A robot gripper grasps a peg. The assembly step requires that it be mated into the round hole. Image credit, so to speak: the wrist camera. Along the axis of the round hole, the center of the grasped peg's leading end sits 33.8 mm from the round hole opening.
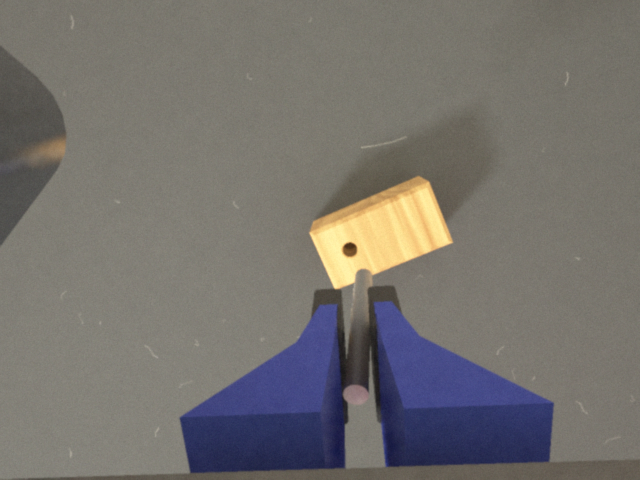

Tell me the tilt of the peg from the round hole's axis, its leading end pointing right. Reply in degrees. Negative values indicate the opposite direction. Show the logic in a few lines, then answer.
Leading end at [363, 276]
30 mm back along its center line: [358, 350]
If it were straight, that would be at [370, 321]
The difference has a component of 10.4 px left
At about 5.24 px/mm, that's 10.4 / 5.24 = 2.0 mm
Its rear end leans asin(2.0 / 30) = 4° that way, so its leading end points right
=> 4

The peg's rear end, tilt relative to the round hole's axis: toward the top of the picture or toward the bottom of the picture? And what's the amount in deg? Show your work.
Leading end at [363, 276]
30 mm back along its center line: [358, 350]
If it were straight, that would be at [370, 321]
The difference has a component of 31.1 px toward the bottom of the picture
At about 4.89 px/mm, that's 31.1 / 4.89 = 6.4 mm
Its rear end leans asin(6.4 / 30) = 12° that way, so its leading end points toward the top of the picture
=> 12° down

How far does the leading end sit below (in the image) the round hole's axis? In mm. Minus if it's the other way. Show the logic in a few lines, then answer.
Leading end at [363, 276], round hole at [350, 249]
Gap along the axis ≈ 33.8 mm
Pushed straight in, it lands at [359, 245]
Its miss has a component of 4.2 px toward the top of the picture
Scale that way ≈ 3.07 px/mm
Offset = 4.2 / 3.07 = 1.4 mm
=> -1.4
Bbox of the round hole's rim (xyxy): [342, 242, 357, 257]
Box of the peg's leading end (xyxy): [355, 268, 372, 283]
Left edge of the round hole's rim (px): [342, 249]
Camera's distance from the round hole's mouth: 15.5 cm
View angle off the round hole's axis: 13°
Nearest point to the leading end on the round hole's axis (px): [351, 281]
